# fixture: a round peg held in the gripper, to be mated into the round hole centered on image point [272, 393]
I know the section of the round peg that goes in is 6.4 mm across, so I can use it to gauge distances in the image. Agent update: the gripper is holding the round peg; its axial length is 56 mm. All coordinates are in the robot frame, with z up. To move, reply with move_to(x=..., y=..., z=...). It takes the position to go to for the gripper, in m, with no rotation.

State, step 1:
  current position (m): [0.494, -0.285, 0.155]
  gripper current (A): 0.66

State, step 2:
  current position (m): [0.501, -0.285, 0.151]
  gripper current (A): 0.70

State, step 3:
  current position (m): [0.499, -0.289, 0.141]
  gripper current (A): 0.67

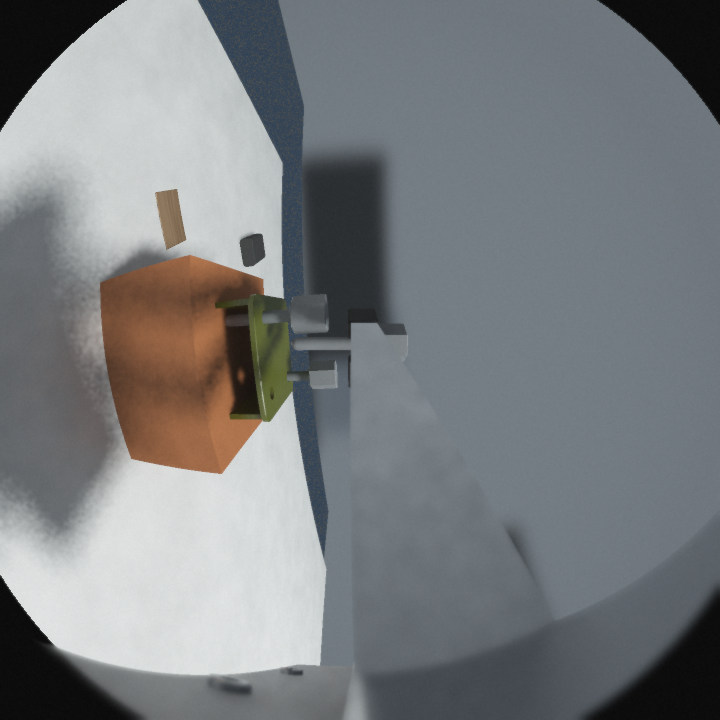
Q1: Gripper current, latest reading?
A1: 0.67 A
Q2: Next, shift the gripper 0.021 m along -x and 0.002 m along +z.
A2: move_to(x=0.478, y=-0.289, z=0.143)
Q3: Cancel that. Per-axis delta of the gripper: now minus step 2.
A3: [-0.002, -0.004, -0.010]
